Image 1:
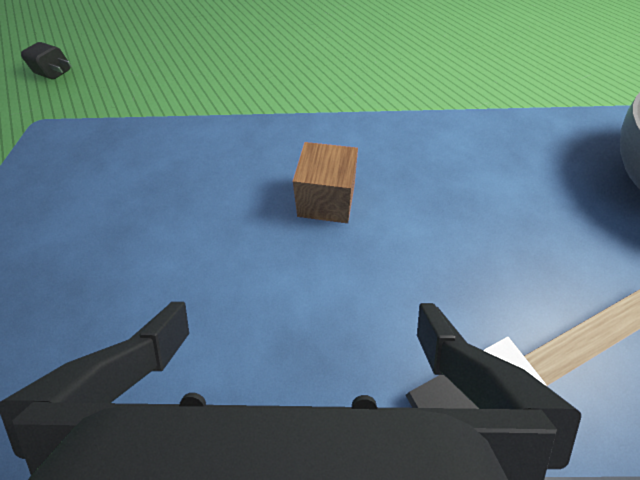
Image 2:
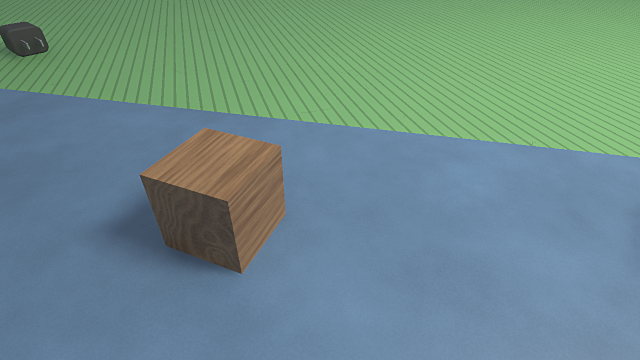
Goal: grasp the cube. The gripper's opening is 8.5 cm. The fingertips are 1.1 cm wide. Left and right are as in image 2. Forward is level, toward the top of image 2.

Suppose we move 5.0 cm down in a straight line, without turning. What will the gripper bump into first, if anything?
Nothing
